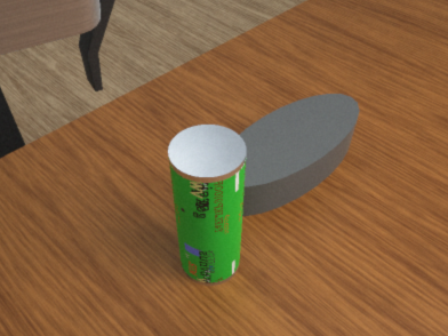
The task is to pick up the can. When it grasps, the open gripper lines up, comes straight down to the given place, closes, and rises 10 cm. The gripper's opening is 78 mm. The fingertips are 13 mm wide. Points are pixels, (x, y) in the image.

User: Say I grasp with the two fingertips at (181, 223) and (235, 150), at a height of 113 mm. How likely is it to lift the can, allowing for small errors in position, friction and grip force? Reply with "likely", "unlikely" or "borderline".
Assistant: likely
